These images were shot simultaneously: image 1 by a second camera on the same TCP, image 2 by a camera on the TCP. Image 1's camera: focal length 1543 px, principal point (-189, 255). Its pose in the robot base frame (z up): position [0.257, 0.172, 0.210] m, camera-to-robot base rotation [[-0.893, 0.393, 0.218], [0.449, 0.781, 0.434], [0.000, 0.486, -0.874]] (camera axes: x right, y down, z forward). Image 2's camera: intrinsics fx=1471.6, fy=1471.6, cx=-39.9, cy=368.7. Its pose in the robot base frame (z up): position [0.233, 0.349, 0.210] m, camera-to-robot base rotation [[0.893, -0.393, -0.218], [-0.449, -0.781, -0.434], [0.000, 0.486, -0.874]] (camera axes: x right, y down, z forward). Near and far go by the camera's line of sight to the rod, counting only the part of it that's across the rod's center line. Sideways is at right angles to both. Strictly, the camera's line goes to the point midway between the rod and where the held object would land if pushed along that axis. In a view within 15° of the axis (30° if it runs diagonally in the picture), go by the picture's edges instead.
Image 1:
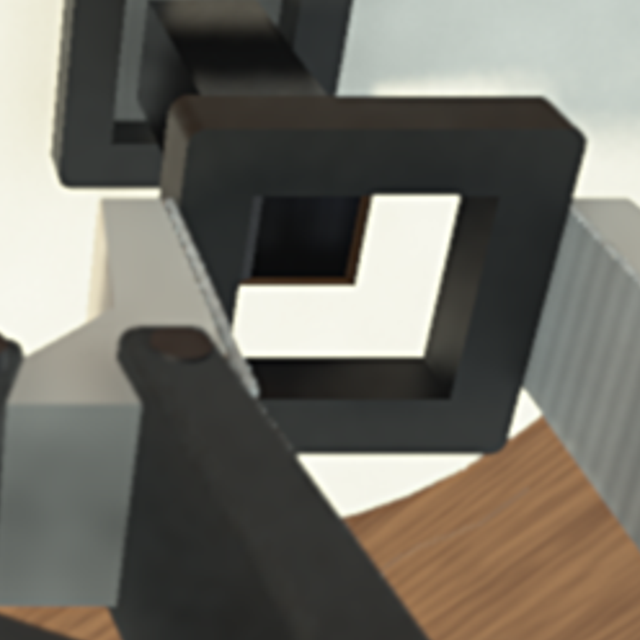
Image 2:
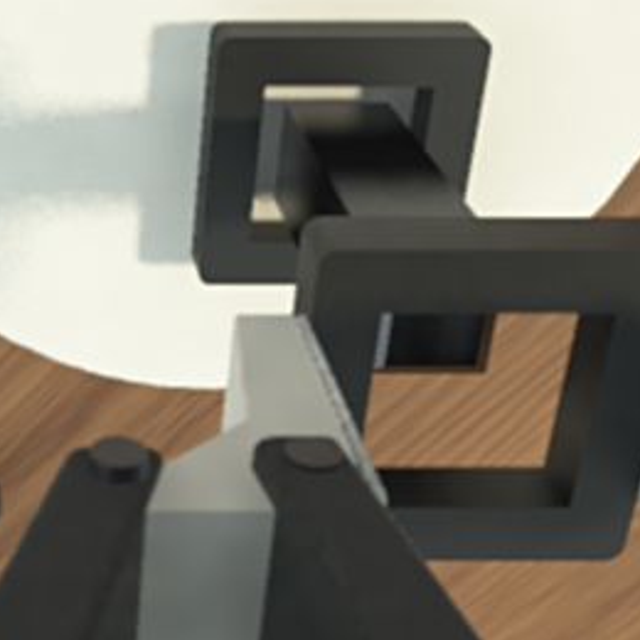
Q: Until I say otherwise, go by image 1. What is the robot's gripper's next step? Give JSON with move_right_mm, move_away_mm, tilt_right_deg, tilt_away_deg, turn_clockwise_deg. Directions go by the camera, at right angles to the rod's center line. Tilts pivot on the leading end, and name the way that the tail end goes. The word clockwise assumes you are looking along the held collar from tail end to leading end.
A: {"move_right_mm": -1.0, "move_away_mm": 1.3, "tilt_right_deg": 0, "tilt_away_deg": 0, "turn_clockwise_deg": 0}
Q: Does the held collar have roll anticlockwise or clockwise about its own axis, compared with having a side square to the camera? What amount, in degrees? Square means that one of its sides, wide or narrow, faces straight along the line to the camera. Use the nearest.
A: Clockwise, 34.6°
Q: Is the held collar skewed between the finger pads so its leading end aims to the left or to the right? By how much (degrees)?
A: 0.0°
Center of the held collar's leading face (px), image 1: (331, 261)
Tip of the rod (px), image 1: (305, 236)
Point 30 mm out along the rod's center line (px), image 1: (403, 403)
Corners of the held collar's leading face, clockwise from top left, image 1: (170, 93), (554, 93), (474, 410), (131, 410)
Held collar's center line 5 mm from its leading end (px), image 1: (346, 286)
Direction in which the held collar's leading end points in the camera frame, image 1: [0.00, -0.49, 0.87]
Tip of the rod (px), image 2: (437, 325)
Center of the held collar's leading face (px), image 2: (456, 375)
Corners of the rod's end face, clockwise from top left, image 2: (396, 282), (492, 282), (476, 366), (383, 366)
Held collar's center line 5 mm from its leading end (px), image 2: (470, 399)
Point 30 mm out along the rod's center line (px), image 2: (532, 480)
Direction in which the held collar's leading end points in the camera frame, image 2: [0.00, -0.49, 0.87]
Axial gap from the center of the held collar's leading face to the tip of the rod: 8.0 mm
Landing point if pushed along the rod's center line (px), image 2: (434, 338)
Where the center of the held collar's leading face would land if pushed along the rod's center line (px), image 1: (308, 222)
